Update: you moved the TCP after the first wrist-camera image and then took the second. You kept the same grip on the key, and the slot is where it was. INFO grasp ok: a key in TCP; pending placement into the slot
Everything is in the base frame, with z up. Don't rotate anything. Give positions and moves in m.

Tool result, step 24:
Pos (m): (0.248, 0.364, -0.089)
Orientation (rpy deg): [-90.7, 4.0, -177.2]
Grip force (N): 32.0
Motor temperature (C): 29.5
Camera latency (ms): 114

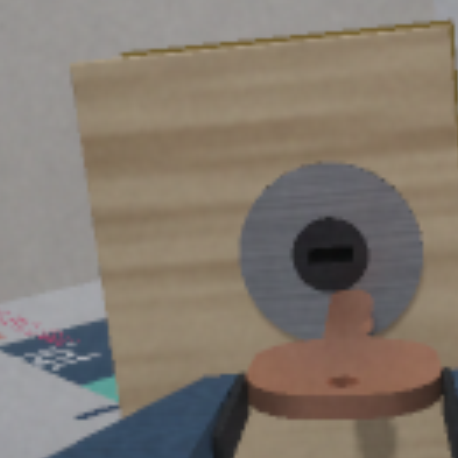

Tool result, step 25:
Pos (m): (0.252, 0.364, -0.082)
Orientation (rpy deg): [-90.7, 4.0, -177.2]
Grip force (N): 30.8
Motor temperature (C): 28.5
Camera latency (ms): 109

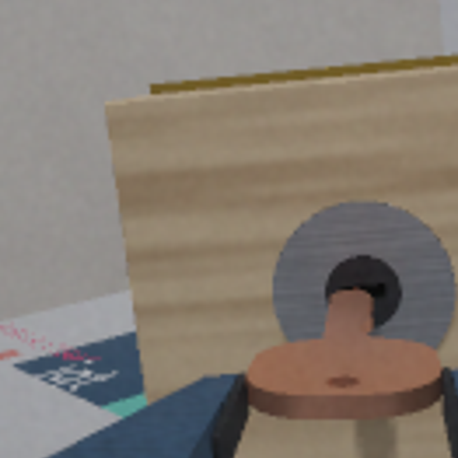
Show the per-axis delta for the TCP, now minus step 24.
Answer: (0.004, 0.000, 0.007)

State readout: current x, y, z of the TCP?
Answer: (0.252, 0.364, -0.082)
